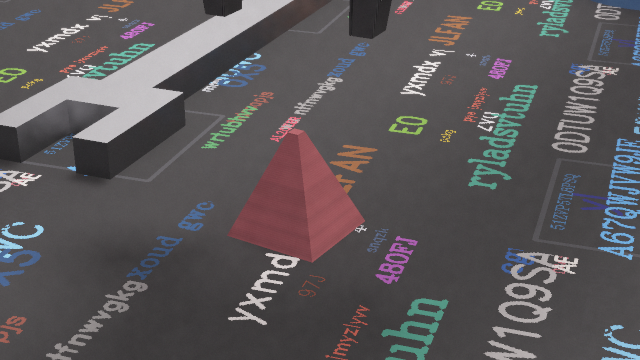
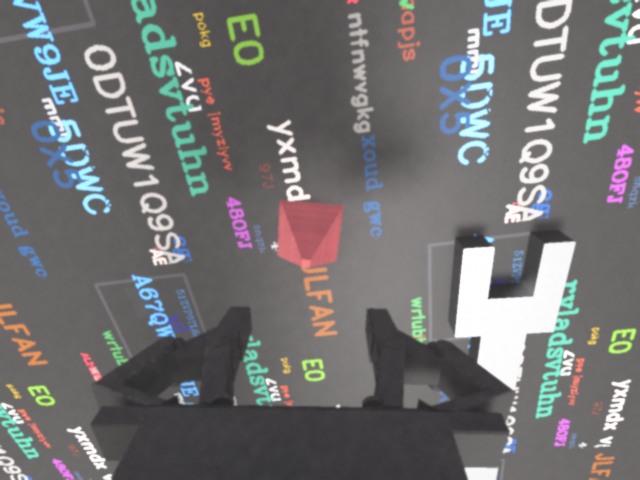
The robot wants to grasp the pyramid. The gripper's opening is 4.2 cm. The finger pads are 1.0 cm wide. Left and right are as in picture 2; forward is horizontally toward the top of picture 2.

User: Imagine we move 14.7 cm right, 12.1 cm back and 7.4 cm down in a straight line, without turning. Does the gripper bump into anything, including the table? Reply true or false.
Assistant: true
